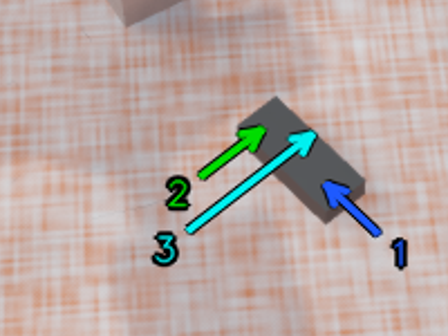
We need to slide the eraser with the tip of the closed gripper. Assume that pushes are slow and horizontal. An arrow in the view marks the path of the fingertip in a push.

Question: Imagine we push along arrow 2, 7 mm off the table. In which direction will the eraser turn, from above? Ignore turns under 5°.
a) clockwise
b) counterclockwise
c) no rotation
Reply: a
